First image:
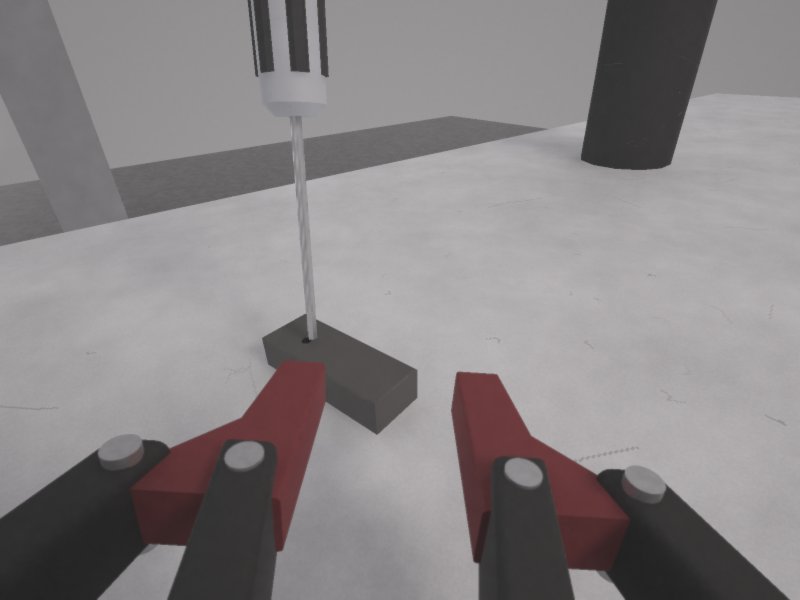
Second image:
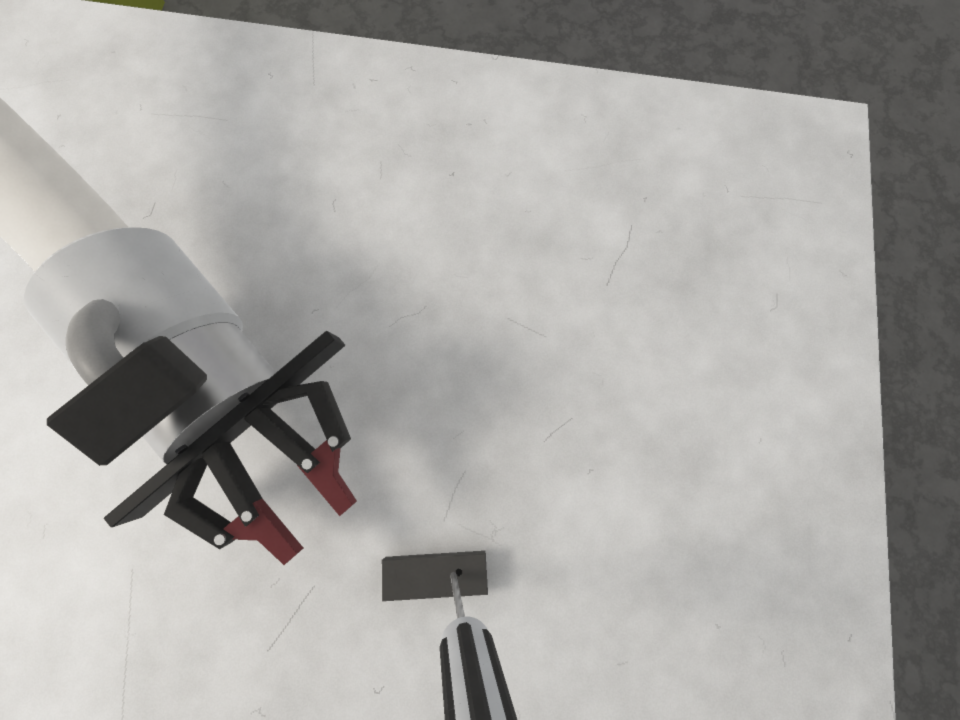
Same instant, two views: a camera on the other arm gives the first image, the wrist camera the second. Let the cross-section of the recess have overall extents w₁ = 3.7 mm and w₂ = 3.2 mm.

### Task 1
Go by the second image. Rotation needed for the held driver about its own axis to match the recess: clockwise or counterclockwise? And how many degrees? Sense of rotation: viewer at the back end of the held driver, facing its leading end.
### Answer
Unclear from this view: somewhere between 18° clockwise and 17° counterclockwise. I'd look again from closer, or from another side.

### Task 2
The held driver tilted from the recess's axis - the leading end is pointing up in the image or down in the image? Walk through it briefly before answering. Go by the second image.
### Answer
Leading end at [453, 574]
50 mm back along its center line: [461, 616]
If it were straight, that would be at [447, 596]
The difference has a component of 21.5 px down in the image
At about 2.72 px/mm, that's 21.5 / 2.72 = 7.9 mm
Its back end leans asin(7.9 / 50) = 9° that way, so its leading end points up in the image
Answer: Up

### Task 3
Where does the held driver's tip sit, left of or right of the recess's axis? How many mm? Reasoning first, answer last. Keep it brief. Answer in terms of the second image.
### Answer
Leading end at [453, 574], recess at [458, 572]
Gap along the axis ≈ 1.7 mm
Pushed straight in, it lands at [453, 574]
Its miss has a component of 5.5 px left
Scale that way ≈ 1.98 px/mm
Offset = 5.5 / 1.98 = 2.8 mm
Answer: Left, 2.8 mm

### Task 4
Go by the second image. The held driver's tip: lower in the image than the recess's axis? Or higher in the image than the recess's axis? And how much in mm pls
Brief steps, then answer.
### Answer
Leading end at [453, 574], recess at [458, 572]
Gap along the axis ≈ 1.7 mm
Pushed straight in, it lands at [453, 574]
Its miss has a component of 1.9 px down in the image
Scale that way ≈ 2.14 px/mm
Offset = 1.9 / 2.14 = 0.9 mm
Answer: Lower, 0.9 mm

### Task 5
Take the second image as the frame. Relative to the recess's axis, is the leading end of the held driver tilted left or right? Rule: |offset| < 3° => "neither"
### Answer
Left

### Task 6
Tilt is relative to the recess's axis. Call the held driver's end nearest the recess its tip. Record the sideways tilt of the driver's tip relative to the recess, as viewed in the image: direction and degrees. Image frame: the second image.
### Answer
Left, 6°
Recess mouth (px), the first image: [306, 340]
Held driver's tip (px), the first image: [312, 338]
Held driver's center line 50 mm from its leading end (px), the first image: [300, 184]
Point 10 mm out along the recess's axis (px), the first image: [302, 315]
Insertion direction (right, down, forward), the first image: [0.03, 0.86, 0.51]
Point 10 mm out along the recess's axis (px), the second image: [458, 575]
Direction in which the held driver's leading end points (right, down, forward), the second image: [-0.12, 0.09, 0.99]
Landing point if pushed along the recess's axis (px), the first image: [313, 342]
